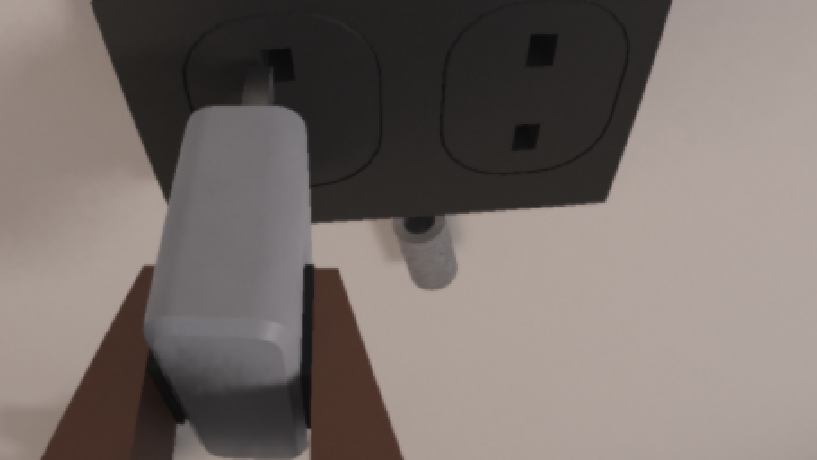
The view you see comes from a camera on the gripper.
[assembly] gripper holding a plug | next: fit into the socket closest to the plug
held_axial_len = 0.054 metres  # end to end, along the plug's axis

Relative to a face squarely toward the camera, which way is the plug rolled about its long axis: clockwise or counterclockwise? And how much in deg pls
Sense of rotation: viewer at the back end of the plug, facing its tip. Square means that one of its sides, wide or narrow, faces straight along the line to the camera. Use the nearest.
9° counterclockwise
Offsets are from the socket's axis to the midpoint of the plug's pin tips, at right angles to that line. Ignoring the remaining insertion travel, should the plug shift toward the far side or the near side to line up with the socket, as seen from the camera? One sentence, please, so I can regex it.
It should shift toward the near side.
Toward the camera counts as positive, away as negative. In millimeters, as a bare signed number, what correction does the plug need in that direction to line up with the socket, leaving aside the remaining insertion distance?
1
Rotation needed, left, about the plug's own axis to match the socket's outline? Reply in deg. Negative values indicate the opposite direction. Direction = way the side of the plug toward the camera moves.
4
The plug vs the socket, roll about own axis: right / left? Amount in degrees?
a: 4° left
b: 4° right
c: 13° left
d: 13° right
b
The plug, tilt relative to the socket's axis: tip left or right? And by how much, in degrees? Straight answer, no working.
2° right
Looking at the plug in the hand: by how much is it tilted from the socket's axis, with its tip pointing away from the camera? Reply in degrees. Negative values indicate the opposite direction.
2
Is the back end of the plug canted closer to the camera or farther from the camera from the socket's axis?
Closer
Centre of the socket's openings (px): (286, 111)
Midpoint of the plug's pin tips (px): (266, 127)
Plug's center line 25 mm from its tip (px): (254, 236)
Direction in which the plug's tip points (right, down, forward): [0.00, -0.72, 0.69]
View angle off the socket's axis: 43°
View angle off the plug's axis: 43°
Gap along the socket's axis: 4 mm
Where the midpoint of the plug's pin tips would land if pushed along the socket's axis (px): (267, 113)
